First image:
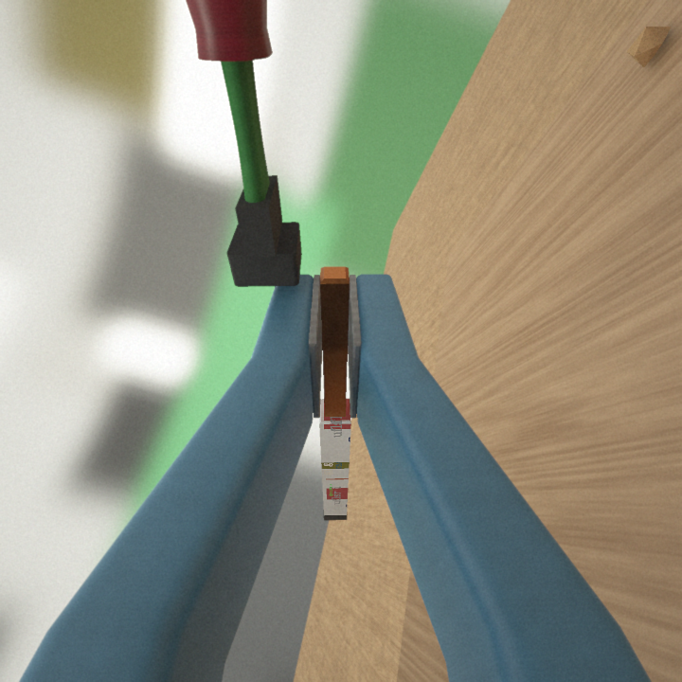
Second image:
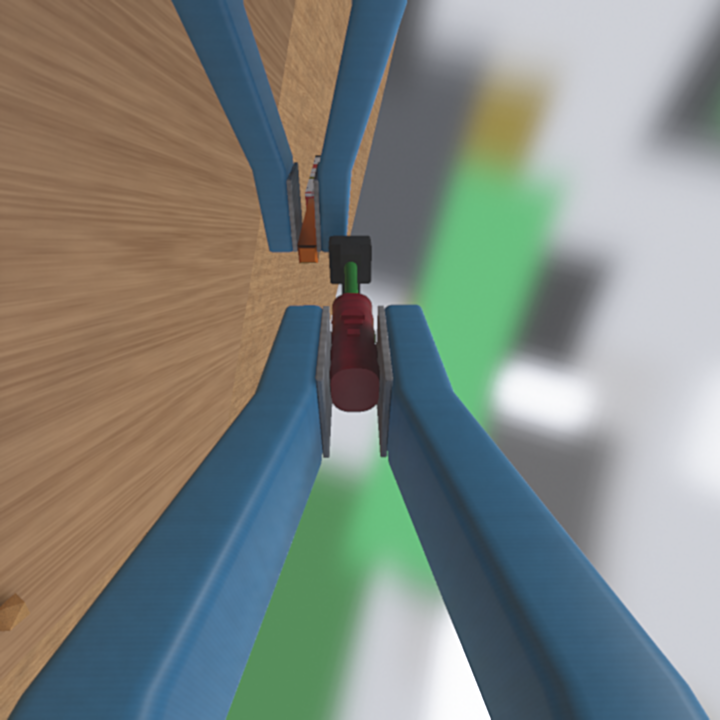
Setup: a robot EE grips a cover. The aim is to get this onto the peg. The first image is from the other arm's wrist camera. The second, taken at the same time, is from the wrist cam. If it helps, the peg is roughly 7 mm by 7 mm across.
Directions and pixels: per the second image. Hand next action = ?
Move the cover 15.1 mm to the left and 2.6 mm further from the camera. Then guide it straight on.
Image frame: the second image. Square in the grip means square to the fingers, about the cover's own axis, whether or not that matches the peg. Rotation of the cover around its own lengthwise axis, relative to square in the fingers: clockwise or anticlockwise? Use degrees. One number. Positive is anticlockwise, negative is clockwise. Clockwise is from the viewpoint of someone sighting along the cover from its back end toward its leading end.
0
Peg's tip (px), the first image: (334,272)
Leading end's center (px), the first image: (270,269)
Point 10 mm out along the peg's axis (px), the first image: (334,234)
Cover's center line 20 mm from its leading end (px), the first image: (256,183)
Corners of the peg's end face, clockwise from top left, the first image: (323,266), (345,266), (345,278), (323,278)
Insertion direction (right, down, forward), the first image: [0.00, 0.74, 0.67]
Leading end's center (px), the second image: (350,255)
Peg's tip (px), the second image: (307,255)
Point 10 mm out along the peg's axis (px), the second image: (305,267)
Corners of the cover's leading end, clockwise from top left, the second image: (328,235), (370,234), (369,273), (330,273)
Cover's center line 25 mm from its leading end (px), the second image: (351,288)
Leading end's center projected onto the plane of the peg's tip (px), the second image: (350,253)
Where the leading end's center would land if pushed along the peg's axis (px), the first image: (270,274)
